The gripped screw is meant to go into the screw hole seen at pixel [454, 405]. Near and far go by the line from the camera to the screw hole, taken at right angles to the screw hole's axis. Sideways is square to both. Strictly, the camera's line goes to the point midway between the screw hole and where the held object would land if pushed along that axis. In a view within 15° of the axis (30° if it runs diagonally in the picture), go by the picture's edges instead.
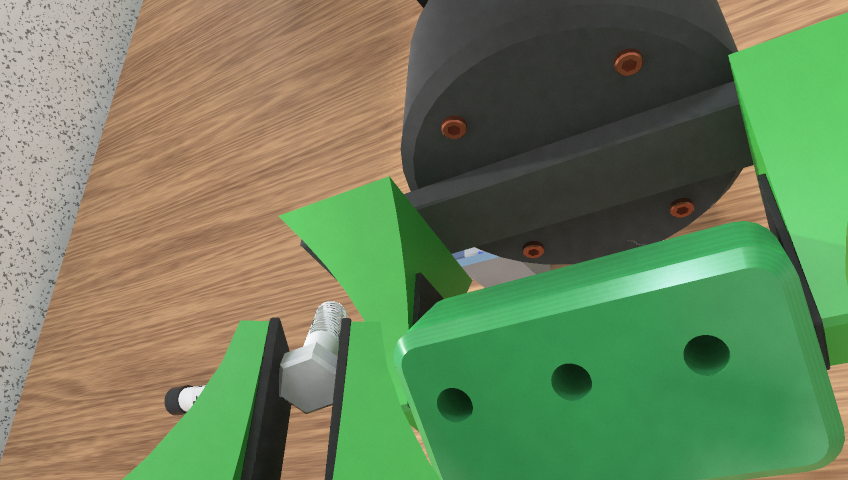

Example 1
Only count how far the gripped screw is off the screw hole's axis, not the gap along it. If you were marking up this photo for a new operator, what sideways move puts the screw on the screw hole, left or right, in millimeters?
Right, 24 mm
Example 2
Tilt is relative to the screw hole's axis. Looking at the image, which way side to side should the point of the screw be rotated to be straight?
Right
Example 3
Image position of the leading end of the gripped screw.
(331, 315)
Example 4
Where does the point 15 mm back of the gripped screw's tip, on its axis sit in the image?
(316, 362)
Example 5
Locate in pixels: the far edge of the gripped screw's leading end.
(322, 326)
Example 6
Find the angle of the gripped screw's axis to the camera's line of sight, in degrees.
26.3 degrees
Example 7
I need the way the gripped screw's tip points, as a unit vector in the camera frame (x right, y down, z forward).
[0.01, -0.32, 0.95]
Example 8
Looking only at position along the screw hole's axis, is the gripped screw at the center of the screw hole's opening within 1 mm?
No
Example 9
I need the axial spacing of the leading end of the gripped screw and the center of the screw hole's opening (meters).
0.006 m
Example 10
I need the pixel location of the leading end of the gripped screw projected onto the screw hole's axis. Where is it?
(443, 422)
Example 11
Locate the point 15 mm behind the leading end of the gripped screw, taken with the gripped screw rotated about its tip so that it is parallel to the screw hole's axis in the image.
(281, 351)
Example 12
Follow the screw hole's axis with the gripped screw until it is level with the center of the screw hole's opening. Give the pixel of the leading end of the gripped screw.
(348, 303)
